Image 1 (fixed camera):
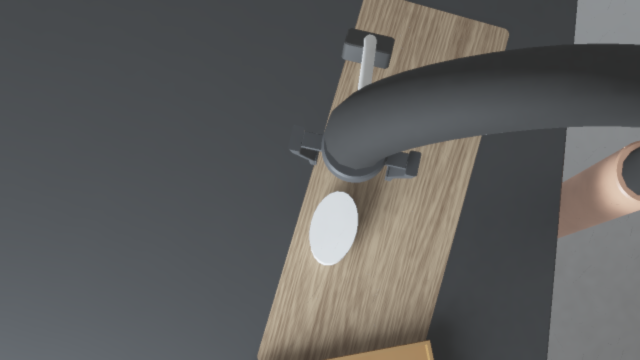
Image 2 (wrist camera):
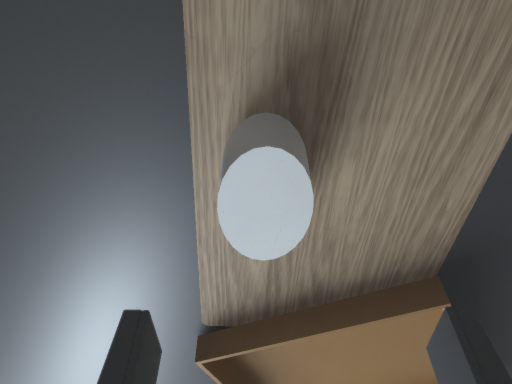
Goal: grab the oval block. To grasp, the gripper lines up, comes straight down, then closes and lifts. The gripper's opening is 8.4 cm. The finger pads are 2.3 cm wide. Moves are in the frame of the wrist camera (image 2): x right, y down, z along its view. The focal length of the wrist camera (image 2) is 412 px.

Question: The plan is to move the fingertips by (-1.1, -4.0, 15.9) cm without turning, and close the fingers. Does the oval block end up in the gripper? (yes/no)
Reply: yes

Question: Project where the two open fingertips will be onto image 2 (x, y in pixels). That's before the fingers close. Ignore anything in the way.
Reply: (196, 194) and (318, 192)
